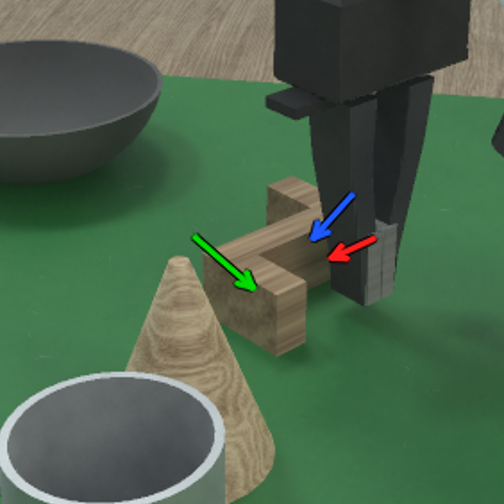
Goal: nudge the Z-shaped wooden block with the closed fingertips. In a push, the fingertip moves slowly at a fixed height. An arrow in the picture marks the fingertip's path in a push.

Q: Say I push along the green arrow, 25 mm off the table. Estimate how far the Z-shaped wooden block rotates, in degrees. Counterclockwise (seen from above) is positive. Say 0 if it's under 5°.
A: 34
